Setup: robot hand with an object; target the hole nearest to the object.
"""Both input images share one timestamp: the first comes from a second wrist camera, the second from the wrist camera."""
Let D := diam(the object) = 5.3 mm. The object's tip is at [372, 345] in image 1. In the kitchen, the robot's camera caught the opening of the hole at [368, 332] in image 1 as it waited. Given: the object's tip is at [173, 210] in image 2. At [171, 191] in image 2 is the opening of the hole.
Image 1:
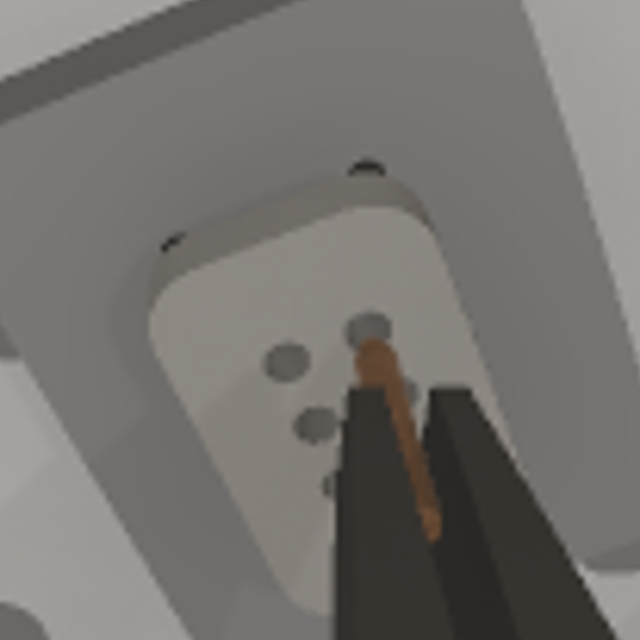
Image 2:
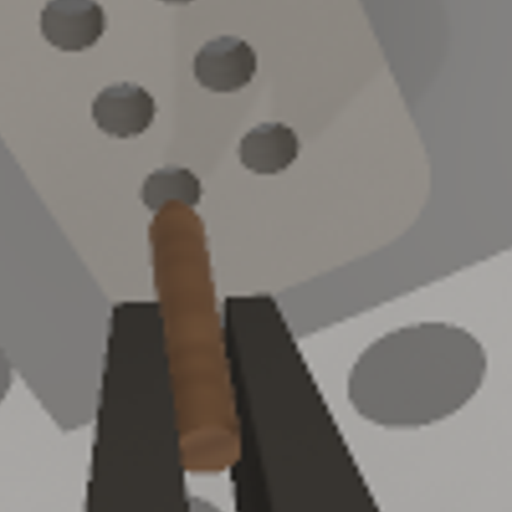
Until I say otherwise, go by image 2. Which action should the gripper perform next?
It's lined up and straight, so slide it straight in.
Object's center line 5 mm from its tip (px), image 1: [378, 371]
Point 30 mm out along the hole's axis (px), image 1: [408, 498]
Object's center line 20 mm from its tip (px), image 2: [193, 349]
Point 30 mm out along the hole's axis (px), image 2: [202, 404]
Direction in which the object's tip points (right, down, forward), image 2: [-0.10, -0.51, 0.85]
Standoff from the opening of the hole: 3.0 mm
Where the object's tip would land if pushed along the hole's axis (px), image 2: [171, 193]
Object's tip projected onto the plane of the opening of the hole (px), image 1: [368, 331]
